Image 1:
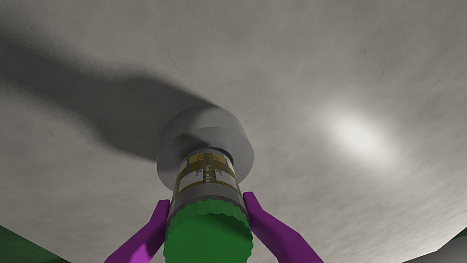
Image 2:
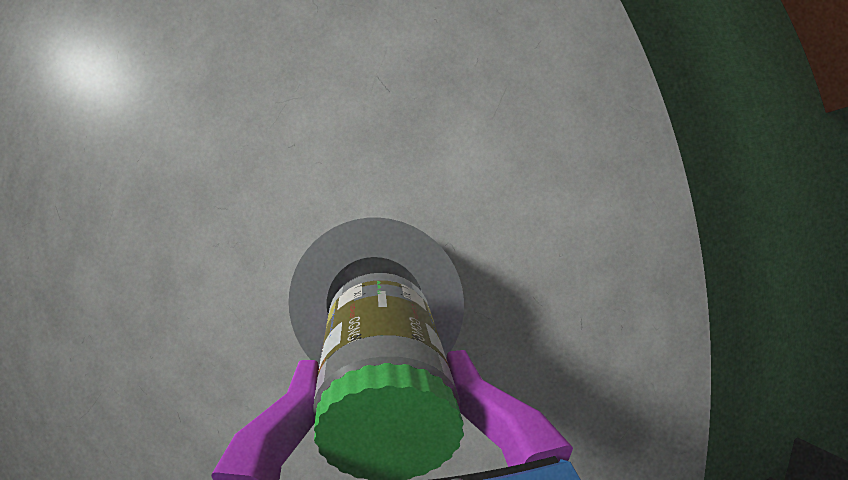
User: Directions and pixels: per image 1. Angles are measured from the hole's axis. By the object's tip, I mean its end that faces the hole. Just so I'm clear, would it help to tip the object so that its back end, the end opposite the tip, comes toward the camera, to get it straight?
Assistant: No

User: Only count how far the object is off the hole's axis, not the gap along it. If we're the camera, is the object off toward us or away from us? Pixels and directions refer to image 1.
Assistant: toward us

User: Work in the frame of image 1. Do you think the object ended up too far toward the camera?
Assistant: Yes

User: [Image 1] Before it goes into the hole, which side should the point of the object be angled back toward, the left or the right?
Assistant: It should be angled back toward the left.

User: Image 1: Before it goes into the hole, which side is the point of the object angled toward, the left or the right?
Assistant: It's angled toward the right.

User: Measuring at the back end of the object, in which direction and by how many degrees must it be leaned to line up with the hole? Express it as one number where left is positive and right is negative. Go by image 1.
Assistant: -3°

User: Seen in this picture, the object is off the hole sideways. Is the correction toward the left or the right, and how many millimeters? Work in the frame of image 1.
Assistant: Toward the right, 2.9 mm
